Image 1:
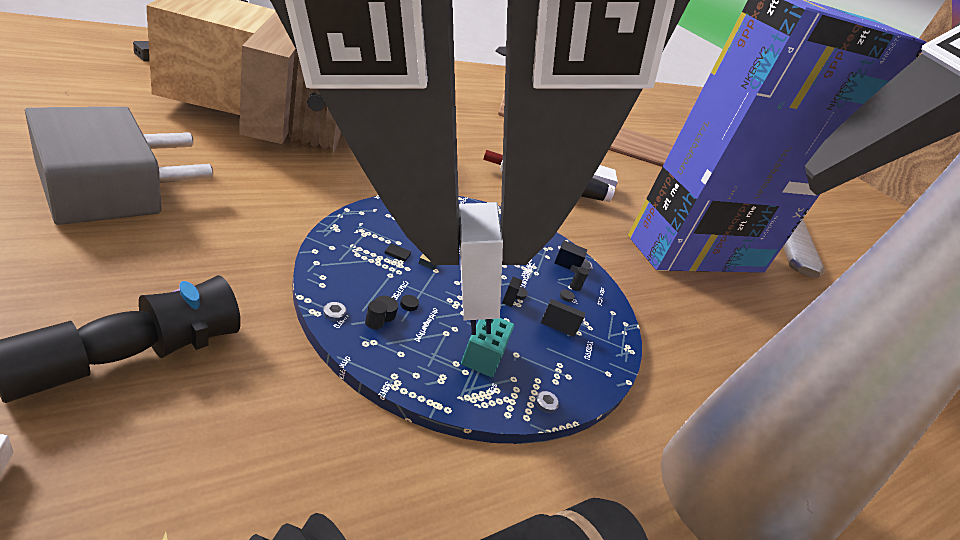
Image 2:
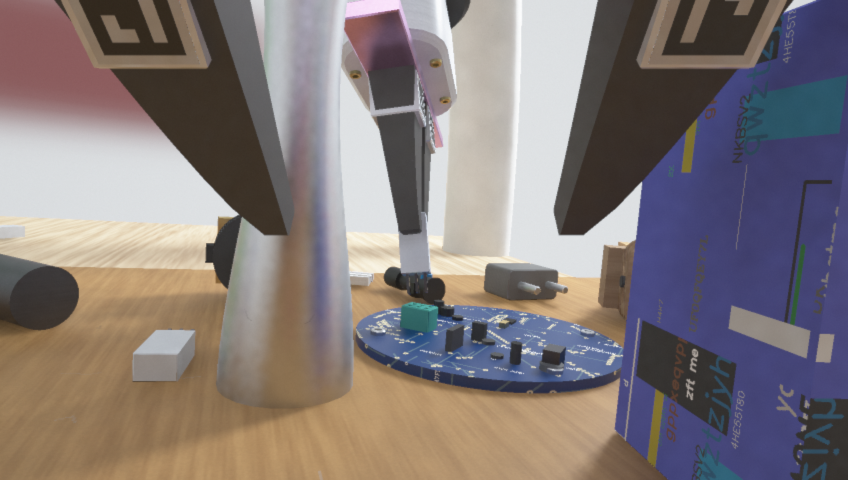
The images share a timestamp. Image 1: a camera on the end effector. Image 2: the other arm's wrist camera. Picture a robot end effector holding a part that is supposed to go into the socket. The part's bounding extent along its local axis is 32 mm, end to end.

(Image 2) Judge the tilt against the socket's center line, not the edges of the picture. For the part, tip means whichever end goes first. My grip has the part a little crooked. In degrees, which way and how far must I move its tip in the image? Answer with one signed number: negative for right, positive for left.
8°

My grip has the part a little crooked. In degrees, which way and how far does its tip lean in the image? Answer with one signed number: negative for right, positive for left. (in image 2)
-8°

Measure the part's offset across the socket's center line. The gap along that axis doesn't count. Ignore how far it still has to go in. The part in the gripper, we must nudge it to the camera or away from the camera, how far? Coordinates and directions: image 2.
To the camera, 4.7 mm.

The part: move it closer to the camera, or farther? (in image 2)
Closer

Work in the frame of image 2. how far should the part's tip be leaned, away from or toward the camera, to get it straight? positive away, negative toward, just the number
+17°

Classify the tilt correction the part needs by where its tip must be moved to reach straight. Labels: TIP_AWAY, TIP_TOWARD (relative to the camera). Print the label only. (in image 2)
TIP_AWAY

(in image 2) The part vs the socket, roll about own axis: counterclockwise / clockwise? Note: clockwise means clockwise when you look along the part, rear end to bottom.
Counterclockwise

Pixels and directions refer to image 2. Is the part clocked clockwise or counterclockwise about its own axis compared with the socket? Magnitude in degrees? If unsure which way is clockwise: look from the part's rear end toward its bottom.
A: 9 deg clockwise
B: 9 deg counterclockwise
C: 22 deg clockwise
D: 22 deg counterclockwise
D

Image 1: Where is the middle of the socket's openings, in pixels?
(493, 330)

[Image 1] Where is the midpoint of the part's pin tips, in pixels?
(479, 320)

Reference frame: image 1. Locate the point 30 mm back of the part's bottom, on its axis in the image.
(479, 228)

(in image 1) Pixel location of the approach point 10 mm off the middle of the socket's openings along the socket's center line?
(504, 300)

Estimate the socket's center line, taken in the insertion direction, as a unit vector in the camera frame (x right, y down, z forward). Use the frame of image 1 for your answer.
[-0.27, 0.77, 0.58]

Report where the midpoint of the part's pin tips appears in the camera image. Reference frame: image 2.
(417, 293)

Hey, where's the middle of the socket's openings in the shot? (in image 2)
(419, 305)

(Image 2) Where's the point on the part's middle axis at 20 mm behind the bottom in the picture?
(414, 244)

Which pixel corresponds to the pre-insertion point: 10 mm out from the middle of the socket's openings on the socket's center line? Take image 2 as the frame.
(421, 280)

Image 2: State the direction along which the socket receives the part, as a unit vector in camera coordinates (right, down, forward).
[-0.07, 0.99, 0.10]

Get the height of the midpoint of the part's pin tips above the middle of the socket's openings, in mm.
4.1 mm

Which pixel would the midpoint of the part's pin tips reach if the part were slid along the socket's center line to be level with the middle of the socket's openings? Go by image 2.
(416, 303)

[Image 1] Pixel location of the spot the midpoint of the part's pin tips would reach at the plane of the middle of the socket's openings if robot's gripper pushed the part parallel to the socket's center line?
(475, 332)
